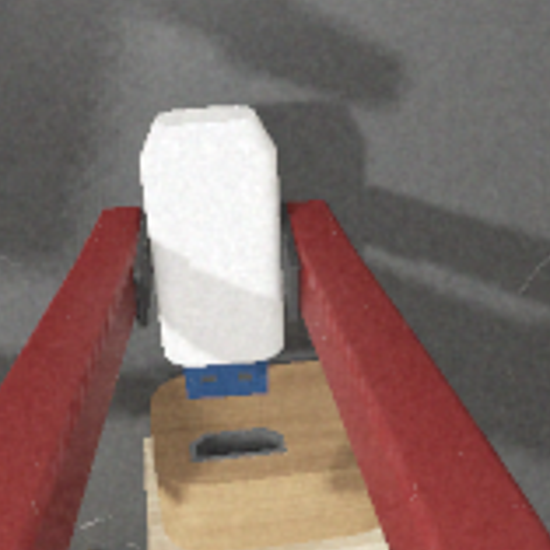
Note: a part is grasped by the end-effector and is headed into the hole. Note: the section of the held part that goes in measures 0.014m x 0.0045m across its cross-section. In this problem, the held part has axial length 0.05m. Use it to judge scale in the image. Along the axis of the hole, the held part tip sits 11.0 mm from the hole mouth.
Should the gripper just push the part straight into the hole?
Not yet. Turn the part 5 deg counterclockwise, as seen from its rear end. Shift the part 1.1 mm right and 2.1 mm toward the camera. Then guide it straight in.
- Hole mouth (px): [236, 444]
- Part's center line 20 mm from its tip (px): [219, 291]
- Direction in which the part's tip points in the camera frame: [0.08, 0.87, 0.48]
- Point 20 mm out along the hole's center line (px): [232, 354]
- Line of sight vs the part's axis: 52 deg
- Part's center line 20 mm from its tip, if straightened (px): [222, 291]
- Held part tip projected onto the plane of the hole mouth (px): [230, 436]
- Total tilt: 1 deg
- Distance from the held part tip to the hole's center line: 2.3 mm
